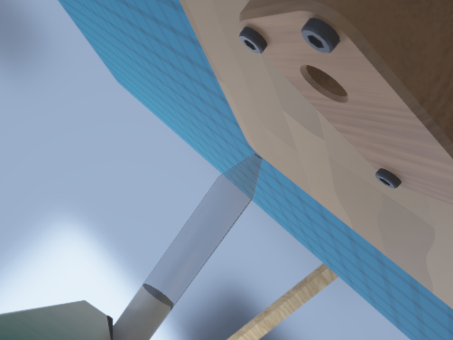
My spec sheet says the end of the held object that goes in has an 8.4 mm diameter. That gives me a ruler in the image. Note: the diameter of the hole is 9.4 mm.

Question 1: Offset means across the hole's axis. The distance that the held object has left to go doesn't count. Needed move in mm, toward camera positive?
3.2 mm
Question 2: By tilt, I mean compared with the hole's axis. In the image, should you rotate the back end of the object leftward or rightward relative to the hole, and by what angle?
Leftward, 4°
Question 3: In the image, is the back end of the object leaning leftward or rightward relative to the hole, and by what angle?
Rightward, 4°
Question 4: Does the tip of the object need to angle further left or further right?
Further right
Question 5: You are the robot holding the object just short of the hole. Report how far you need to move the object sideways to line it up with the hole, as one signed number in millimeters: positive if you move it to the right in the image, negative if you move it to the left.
+1.0 mm
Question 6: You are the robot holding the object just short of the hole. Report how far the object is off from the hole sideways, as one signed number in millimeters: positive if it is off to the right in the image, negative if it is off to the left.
-1.0 mm
